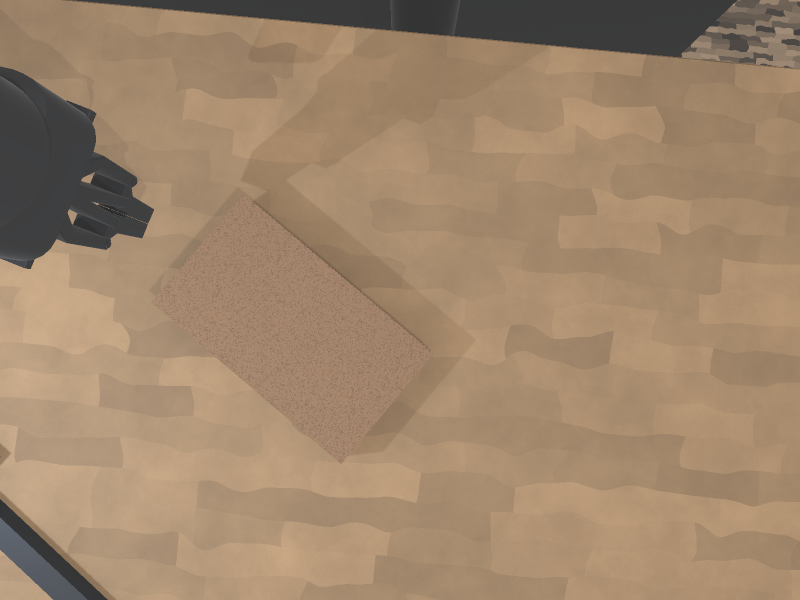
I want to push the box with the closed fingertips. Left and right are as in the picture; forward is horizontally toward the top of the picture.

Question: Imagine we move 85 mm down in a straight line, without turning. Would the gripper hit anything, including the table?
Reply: Yes
